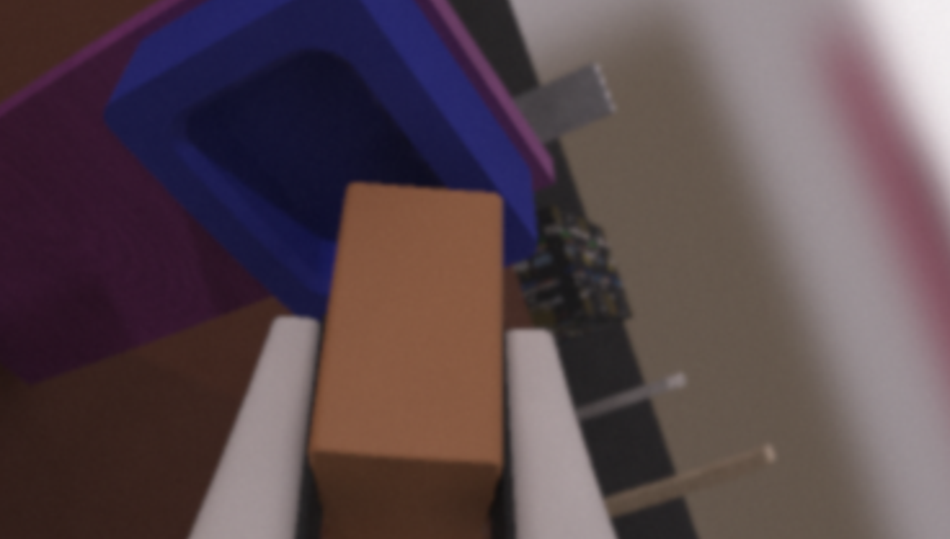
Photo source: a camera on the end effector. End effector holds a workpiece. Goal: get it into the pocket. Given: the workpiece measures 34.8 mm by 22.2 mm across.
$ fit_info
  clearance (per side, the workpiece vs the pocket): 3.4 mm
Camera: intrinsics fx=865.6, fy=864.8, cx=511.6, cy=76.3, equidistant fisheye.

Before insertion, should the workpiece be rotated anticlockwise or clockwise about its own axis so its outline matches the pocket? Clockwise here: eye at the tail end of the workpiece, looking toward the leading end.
anticlockwise

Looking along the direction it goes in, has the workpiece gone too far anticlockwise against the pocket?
No

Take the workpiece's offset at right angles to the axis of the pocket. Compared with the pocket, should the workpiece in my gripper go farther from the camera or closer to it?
It should go closer to the camera.

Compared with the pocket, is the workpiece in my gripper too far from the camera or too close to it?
It's too far from the camera.

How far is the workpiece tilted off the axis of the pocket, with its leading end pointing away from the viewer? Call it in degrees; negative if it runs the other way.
-7

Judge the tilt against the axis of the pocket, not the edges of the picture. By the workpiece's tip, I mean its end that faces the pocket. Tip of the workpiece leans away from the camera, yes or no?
No

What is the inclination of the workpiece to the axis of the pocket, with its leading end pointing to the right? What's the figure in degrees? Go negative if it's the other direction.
1
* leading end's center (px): [420, 260]
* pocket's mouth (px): [324, 187]
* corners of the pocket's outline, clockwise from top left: [169, 130], [324, 49], [473, 238], [327, 295]
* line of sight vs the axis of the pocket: 43°
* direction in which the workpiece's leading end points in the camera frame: [-0.01, -0.66, 0.75]
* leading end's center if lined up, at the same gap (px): [320, 209]
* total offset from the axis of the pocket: 18 mm
